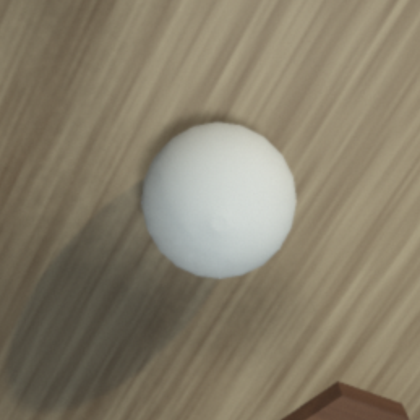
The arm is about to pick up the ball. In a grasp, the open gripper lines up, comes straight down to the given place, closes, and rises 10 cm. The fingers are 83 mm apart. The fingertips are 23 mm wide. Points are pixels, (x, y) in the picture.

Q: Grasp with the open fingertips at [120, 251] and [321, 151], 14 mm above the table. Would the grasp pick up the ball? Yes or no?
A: Yes
